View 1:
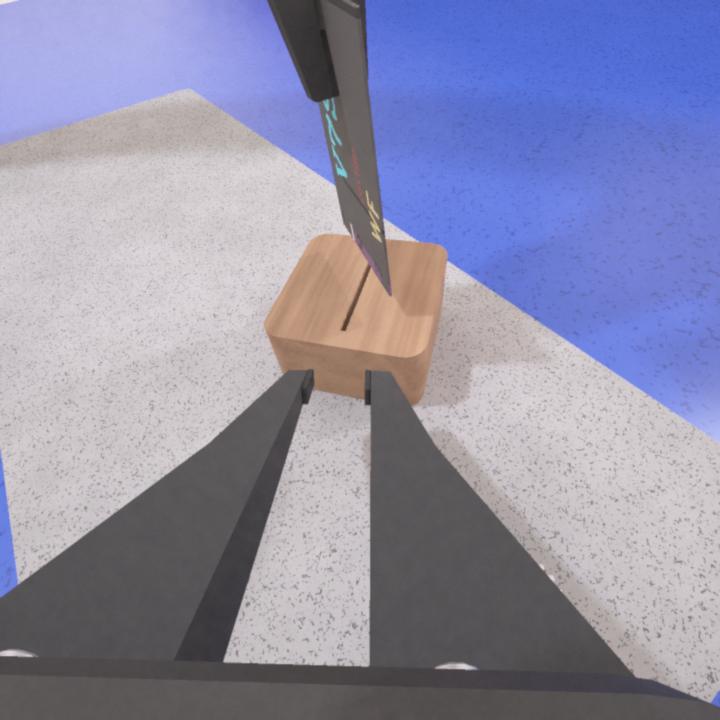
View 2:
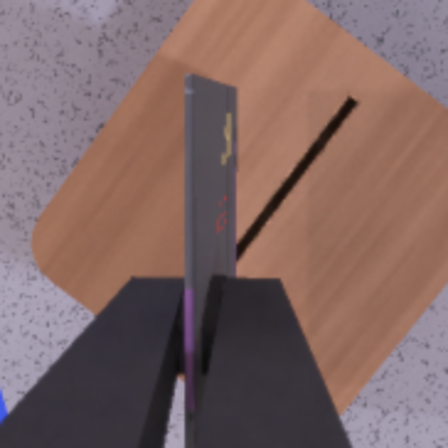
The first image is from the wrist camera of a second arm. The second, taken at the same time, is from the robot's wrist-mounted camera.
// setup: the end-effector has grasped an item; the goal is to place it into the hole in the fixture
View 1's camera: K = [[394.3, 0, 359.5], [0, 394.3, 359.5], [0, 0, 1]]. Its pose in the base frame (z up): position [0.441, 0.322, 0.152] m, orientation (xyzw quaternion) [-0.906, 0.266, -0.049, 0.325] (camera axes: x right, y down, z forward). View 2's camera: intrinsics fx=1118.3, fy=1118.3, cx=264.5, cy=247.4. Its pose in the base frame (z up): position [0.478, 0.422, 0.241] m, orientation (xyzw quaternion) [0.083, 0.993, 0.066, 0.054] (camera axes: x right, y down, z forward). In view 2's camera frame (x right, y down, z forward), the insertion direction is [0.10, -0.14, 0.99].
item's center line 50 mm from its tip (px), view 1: (344, 134)
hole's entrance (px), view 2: (263, 218)

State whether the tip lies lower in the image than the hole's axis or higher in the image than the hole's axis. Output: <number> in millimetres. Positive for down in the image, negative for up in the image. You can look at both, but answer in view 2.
3

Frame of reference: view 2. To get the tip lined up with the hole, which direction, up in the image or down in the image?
up
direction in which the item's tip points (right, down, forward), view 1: [0.14, 0.58, 0.80]
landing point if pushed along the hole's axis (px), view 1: (367, 278)
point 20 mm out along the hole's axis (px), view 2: (251, 231)

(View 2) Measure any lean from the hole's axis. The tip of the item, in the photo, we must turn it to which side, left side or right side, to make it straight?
right
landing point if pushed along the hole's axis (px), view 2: (241, 233)
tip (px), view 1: (365, 256)
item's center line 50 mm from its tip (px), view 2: (214, 288)
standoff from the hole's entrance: 12 mm
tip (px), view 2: (234, 242)
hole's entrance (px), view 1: (361, 284)

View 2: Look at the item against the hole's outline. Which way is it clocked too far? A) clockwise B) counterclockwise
B

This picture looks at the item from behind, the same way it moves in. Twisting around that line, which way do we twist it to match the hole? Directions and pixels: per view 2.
Clockwise.
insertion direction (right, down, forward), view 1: [0.08, 0.61, 0.78]
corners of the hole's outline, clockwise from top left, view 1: (374, 246), (378, 247), (345, 329), (340, 329)
